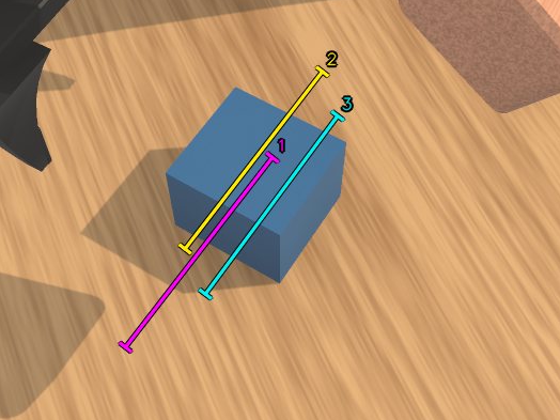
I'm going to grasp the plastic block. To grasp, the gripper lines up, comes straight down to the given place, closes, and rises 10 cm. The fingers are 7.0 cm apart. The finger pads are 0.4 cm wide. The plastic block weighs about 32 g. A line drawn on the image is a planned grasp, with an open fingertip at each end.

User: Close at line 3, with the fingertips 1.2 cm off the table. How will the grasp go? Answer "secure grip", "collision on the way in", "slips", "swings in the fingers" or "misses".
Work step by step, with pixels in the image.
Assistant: Open fingertips: (205, 294) and (337, 115)
Way in: clear.
The fingers overlap it by 1.6 cm from their tips.
Width at the pads: 3.3 cm
Once gripped, the pads press on it head-on.
Weight: about 32 g
Center of mass: (257, 185), 0.6 cm horizontally from the middle of where it's gripped
The pads can hold that.
Answer: secure grip
